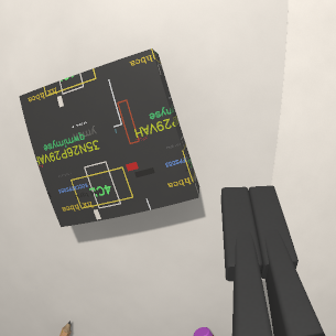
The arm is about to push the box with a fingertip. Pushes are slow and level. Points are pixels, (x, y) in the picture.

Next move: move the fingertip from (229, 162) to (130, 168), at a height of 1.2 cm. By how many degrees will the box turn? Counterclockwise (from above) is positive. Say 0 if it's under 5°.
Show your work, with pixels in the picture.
In the picture, it goes mostly left.
The center of mass is at (105, 143).
The push's line passes below the center of mass.
Pushing left, below the center of mass, turns it clockwise.
Answer: -20
